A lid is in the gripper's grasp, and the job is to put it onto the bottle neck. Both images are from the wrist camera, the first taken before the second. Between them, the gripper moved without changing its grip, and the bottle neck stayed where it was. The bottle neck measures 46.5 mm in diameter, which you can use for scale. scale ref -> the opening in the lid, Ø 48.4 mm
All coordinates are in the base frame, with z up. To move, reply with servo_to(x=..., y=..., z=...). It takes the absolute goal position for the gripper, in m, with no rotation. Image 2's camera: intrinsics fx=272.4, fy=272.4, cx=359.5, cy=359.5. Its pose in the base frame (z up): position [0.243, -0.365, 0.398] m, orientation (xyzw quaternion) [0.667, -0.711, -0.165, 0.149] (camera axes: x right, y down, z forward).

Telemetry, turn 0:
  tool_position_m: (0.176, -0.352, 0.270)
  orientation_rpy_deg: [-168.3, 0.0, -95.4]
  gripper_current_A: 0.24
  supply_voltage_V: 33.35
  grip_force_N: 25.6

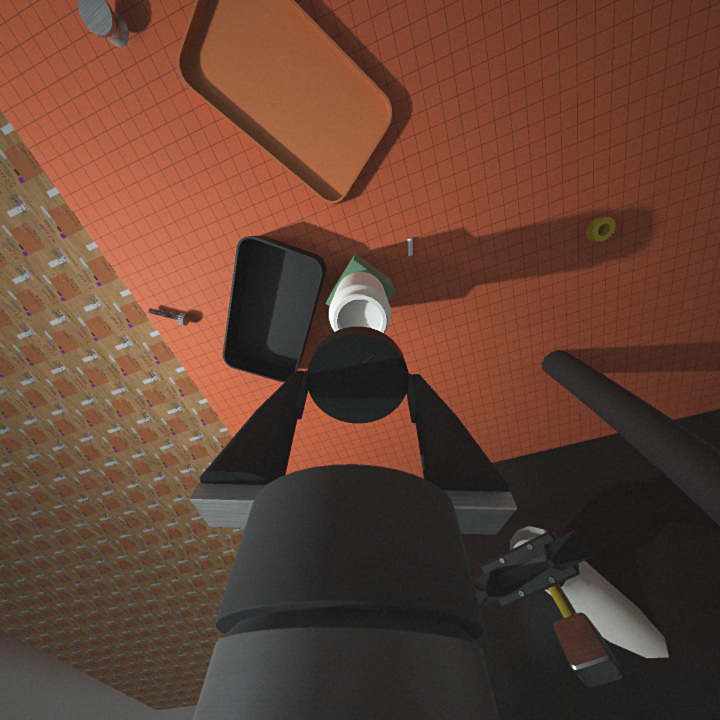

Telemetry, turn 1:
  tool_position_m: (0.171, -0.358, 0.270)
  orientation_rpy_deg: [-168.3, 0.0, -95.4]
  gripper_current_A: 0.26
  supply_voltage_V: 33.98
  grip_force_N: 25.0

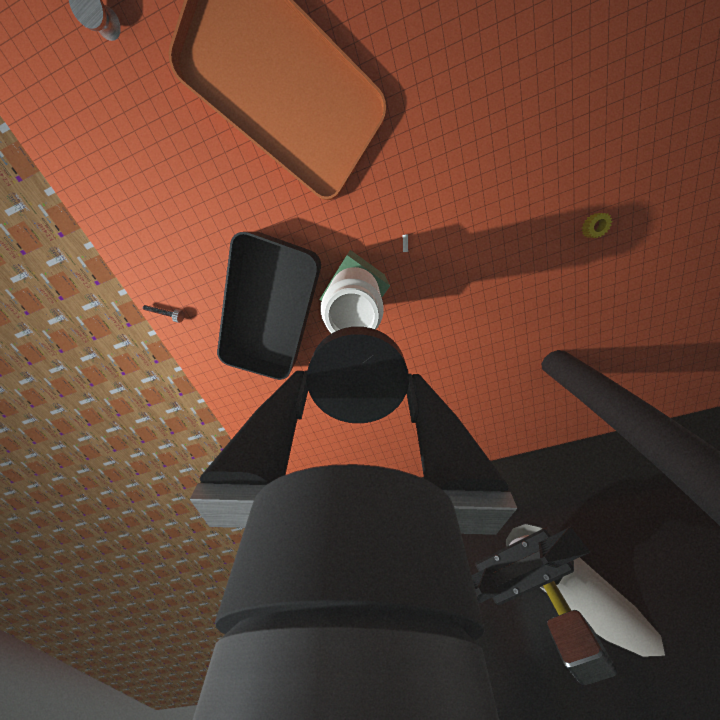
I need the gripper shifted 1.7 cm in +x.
servo_to(x=0.188, y=-0.358, z=0.270)
